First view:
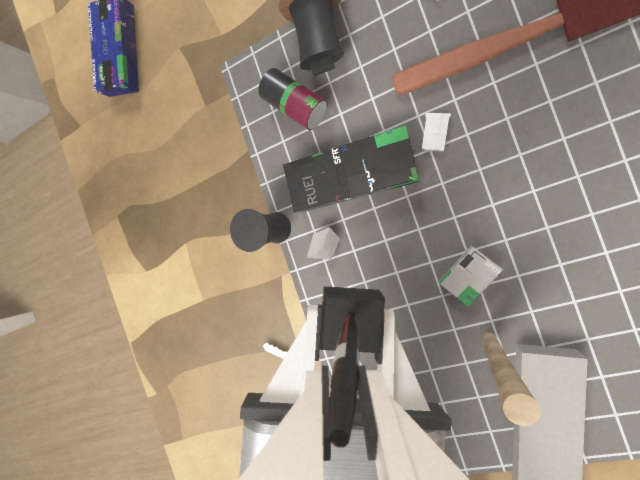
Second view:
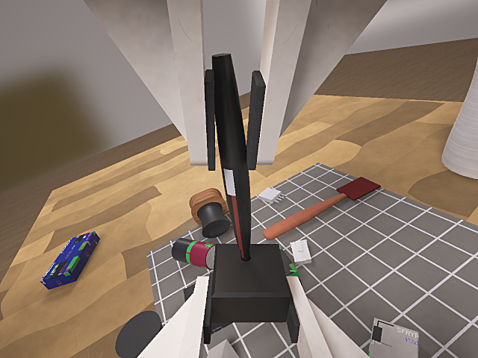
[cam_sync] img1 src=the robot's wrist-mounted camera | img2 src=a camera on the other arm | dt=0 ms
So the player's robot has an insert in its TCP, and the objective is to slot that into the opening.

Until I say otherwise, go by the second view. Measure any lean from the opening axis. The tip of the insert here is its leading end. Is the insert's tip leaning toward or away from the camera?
It's leaning away from the camera.
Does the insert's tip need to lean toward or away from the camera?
It needs to lean toward the camera.
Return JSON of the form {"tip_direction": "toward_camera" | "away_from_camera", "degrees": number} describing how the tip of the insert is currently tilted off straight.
{"tip_direction": "away_from_camera", "degrees": 4}
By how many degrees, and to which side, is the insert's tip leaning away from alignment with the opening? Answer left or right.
7 degrees, right
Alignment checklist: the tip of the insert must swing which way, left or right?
left
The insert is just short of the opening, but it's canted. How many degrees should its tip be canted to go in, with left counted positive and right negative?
+7°
